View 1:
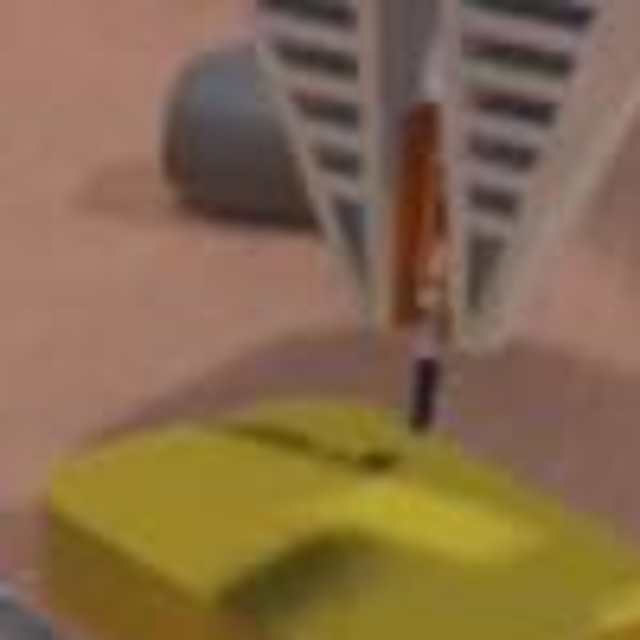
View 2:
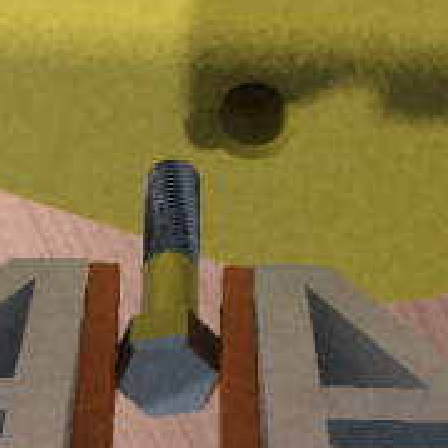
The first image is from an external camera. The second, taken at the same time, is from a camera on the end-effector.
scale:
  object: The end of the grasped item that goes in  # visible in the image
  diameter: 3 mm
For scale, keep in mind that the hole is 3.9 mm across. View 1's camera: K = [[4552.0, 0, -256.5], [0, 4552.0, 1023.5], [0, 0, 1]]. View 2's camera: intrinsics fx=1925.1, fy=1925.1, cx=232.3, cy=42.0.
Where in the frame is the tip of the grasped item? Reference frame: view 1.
[419, 431]
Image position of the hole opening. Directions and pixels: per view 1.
[372, 456]
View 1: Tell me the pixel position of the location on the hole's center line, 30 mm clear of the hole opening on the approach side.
[387, 193]
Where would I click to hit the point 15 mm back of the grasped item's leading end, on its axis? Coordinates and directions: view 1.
[437, 296]
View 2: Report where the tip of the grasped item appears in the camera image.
[173, 179]
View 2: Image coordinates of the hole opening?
[253, 118]
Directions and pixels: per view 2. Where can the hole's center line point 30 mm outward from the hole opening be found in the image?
[270, 425]
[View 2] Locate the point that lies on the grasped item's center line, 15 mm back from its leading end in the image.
[168, 357]
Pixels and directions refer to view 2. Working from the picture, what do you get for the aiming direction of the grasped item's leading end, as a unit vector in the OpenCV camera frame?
[-0.01, -0.50, 0.87]
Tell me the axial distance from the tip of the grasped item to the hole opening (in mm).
3.4 mm
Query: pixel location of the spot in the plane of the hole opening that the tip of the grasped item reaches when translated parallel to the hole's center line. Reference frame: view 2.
[174, 152]
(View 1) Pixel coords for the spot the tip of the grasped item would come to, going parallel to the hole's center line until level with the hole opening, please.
[418, 459]
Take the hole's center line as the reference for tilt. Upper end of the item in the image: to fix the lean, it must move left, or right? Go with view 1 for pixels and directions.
left
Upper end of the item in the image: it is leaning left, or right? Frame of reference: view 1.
right
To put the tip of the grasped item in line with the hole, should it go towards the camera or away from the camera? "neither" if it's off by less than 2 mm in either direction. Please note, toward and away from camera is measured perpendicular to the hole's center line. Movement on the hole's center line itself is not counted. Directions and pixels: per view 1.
neither
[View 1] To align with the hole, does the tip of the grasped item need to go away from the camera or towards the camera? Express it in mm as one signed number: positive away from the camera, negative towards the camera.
0.4
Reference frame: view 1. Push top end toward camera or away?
toward
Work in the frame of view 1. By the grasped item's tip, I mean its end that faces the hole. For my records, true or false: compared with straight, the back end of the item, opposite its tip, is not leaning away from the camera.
False
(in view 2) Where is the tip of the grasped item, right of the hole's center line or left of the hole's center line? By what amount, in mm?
Left, 4.4 mm
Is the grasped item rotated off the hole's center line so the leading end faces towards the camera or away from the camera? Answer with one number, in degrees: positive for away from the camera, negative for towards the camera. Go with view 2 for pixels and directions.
-7
